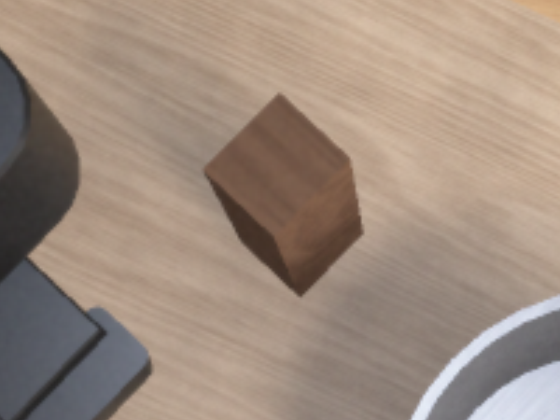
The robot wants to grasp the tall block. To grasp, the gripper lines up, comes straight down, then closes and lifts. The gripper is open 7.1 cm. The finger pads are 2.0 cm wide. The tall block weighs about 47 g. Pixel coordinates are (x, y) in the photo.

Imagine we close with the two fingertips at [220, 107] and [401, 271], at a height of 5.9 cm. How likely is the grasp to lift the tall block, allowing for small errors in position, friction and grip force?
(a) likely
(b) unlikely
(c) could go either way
a
